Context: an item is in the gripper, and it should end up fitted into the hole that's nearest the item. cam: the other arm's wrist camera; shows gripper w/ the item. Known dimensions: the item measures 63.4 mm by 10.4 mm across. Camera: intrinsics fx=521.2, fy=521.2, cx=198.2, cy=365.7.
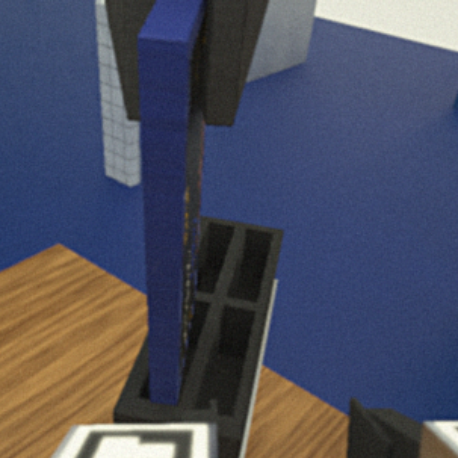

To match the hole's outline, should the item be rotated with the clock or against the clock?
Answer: with

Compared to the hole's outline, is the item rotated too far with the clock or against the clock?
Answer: against

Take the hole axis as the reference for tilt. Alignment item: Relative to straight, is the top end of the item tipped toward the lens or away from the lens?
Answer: The top end is tipped 4.8° toward the lens.

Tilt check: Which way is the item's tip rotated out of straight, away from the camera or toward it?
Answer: The tip is rotated 4.8° away from the camera.

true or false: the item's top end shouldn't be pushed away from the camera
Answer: false

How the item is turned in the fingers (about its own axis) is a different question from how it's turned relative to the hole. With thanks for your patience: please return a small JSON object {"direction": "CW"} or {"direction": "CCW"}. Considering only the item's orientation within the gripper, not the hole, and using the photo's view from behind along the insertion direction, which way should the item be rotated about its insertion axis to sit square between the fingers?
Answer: {"direction": "CCW"}

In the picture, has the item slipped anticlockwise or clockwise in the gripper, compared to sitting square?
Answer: clockwise

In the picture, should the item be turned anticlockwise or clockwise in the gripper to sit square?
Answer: anticlockwise

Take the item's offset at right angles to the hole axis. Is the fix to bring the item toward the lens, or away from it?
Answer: Away from the lens, 6 mm.

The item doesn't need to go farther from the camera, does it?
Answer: Yes, it does.

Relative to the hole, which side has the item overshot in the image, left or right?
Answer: Left

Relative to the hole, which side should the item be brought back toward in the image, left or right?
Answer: Right

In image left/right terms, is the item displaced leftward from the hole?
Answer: Yes
